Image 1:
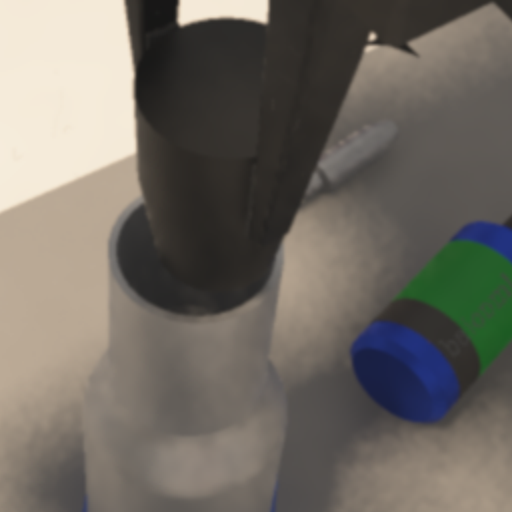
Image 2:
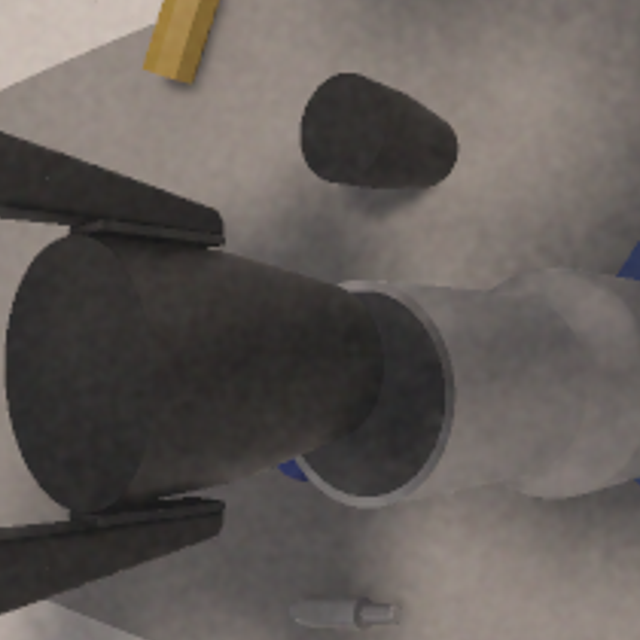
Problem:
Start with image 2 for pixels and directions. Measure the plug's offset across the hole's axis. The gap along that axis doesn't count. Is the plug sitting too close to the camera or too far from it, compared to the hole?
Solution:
Too far

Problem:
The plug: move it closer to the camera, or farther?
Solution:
Closer

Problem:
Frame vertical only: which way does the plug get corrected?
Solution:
Toward the bottom
